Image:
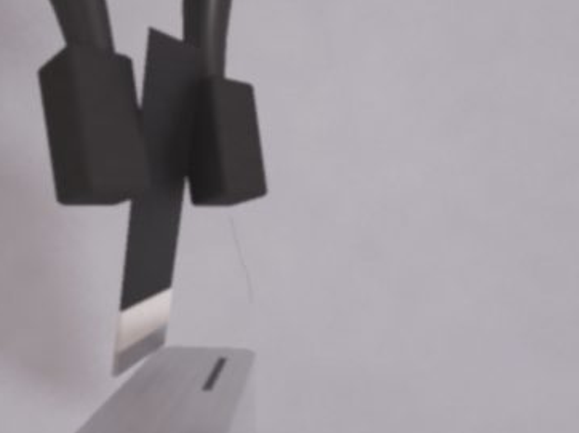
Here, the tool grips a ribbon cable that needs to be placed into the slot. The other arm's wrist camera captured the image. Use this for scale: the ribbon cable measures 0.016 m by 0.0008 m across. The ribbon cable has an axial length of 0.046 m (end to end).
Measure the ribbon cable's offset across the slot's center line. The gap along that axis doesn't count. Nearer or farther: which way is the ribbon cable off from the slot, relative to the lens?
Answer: Farther
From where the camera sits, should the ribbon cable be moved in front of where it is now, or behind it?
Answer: in front
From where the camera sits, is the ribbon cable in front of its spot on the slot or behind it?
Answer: behind
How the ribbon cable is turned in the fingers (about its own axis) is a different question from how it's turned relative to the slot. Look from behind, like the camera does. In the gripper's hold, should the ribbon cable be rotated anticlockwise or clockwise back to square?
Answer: It should be rotated clockwise by 25 degrees.
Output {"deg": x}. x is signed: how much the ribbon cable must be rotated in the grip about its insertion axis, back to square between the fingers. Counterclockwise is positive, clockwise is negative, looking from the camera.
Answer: {"deg": -25}
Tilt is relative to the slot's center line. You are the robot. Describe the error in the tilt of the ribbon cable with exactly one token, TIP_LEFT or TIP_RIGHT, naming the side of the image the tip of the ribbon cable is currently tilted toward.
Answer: TIP_LEFT
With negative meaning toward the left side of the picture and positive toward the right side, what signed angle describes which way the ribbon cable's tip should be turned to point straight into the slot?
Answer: +9°
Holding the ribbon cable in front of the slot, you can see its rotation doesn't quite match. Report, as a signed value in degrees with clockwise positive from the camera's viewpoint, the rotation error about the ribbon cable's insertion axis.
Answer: +11 degrees
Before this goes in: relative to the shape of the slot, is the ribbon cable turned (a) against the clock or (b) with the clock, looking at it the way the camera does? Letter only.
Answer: b
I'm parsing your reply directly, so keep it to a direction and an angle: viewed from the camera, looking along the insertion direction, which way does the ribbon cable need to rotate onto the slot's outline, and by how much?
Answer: counterclockwise 11°
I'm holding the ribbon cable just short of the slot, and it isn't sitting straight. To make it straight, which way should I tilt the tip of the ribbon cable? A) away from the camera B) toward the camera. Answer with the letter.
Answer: B
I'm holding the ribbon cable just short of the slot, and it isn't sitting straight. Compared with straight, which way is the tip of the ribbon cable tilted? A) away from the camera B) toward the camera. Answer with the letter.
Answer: A
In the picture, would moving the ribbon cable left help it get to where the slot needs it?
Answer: No
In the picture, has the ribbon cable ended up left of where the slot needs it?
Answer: Yes
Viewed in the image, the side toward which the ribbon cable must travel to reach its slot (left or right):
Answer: Right
